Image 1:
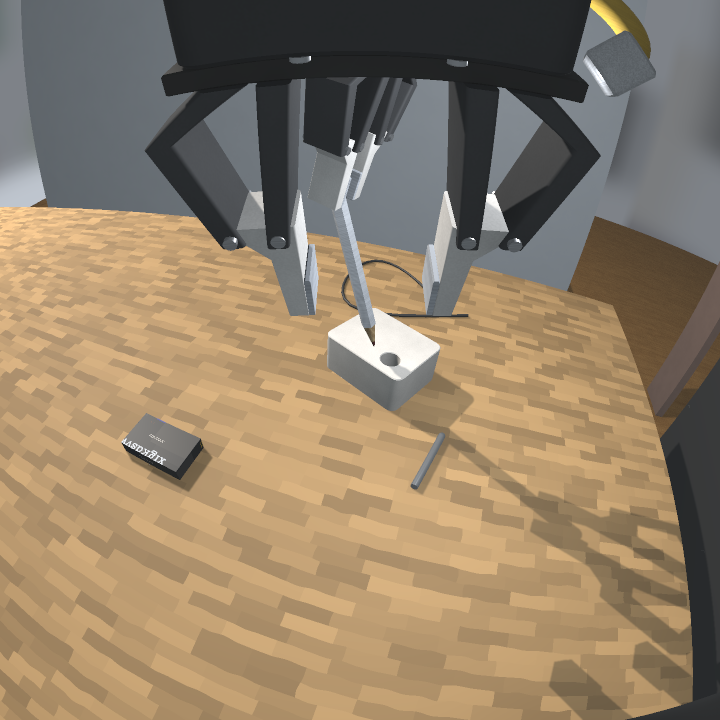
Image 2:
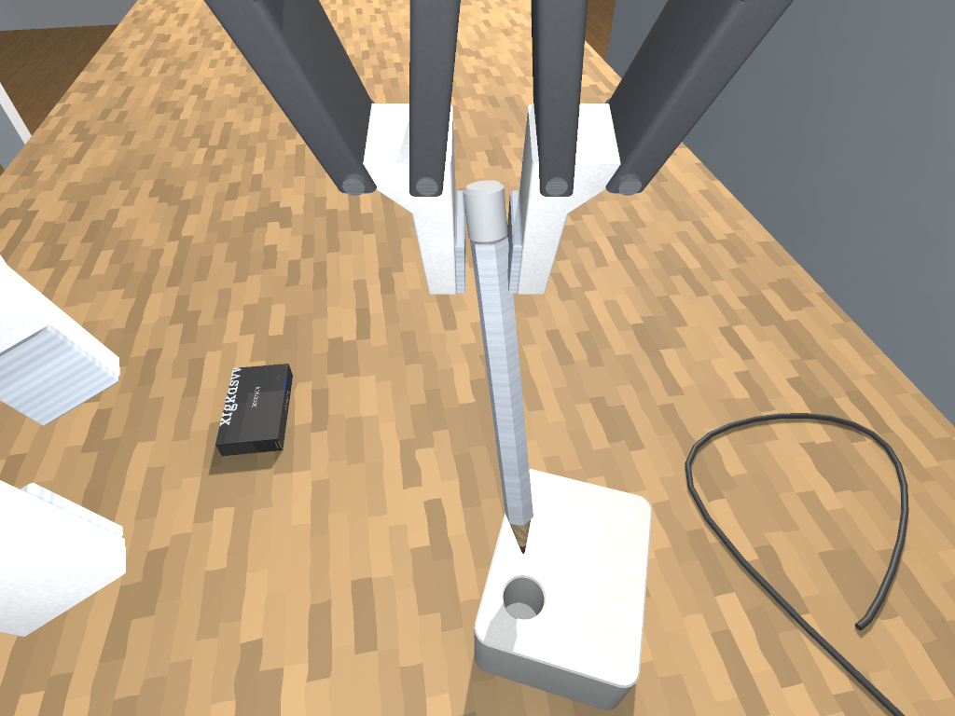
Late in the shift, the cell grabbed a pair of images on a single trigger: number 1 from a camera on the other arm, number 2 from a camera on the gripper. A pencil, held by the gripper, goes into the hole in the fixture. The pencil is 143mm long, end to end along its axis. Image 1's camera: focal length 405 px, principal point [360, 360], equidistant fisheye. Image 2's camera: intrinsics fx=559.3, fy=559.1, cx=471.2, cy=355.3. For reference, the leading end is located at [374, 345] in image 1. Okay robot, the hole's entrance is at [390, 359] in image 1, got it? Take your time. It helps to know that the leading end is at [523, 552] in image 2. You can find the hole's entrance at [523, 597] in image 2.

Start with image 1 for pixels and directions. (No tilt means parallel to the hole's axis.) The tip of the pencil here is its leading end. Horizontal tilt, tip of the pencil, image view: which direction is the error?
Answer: Right
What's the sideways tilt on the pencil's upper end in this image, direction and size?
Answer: Left, 16°
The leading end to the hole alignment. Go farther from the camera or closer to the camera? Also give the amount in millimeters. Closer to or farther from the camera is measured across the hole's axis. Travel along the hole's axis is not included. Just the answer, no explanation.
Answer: 5.0 mm closer
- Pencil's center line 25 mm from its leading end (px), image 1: [367, 319]
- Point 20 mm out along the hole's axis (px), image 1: [393, 338]
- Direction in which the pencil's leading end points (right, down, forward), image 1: [0.21, 0.73, 0.65]
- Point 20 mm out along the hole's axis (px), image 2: [527, 576]
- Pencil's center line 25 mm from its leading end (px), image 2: [518, 507]
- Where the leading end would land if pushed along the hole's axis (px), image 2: [522, 559]
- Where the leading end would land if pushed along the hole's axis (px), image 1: [373, 352]
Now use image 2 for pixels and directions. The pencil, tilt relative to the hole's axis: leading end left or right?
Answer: Right
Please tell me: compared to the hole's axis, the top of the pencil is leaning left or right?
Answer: Left
